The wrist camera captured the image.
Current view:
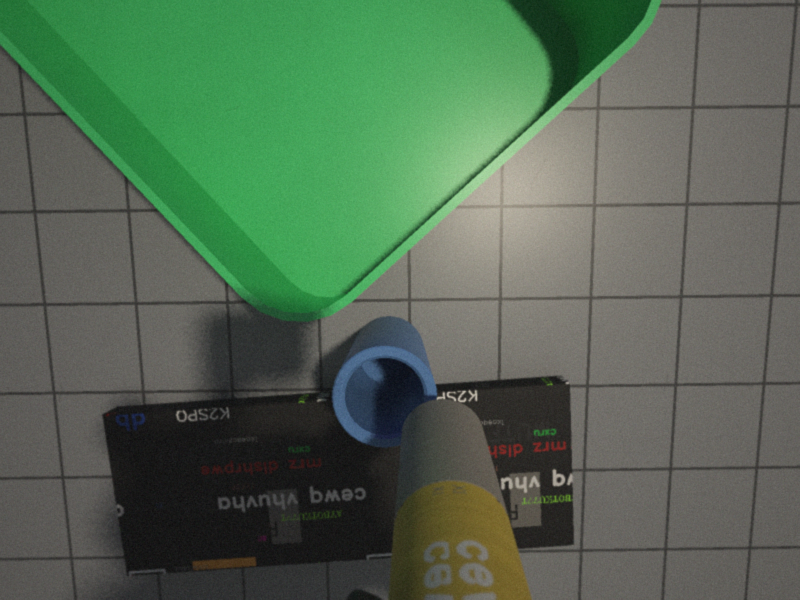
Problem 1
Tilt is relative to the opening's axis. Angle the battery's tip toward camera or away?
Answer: away

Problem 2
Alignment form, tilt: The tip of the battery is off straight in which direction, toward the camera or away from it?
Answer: The tip is off straight by 6° toward the camera.

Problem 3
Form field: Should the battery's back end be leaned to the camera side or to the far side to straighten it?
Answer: The back end should be leaned 6° to the camera side.

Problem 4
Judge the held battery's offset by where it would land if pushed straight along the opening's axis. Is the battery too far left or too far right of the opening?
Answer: right

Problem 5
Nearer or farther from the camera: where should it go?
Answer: nearer

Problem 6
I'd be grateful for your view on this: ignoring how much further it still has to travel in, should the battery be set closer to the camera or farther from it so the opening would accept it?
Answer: closer

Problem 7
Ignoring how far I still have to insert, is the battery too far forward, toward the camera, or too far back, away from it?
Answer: It's too far back.

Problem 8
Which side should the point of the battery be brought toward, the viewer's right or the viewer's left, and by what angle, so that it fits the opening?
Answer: The viewer's left, 4°

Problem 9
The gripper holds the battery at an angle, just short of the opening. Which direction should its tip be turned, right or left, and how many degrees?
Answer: Left, 4 degrees
